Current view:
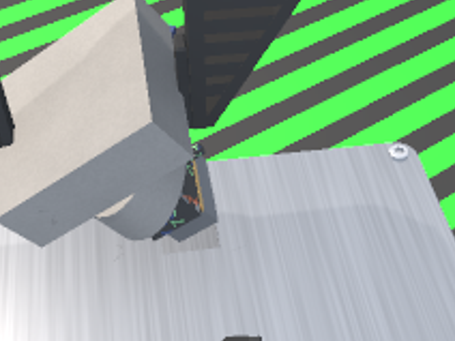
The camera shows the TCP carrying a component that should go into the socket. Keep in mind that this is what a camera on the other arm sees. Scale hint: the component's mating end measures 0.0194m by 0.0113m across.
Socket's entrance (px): [186, 216]
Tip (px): [194, 201]
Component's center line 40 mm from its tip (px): [78, 110]
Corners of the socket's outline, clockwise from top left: [154, 188], [208, 182], [220, 247], [162, 254]
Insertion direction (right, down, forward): [-0.03, 0.64, 0.77]
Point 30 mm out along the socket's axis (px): [179, 125]
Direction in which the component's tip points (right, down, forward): [0.52, 0.43, 0.74]
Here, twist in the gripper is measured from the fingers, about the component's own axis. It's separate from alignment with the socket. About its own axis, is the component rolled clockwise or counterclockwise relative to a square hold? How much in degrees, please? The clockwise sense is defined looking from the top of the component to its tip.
Counterclockwise, 1°
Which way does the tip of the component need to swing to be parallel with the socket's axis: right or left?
Left
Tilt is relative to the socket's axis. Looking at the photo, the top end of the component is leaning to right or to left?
left
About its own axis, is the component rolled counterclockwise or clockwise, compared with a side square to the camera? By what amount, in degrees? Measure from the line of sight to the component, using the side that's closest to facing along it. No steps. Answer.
Clockwise, 31°
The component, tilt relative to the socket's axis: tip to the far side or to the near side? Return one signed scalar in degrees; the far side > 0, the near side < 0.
6
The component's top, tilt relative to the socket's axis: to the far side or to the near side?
Near side
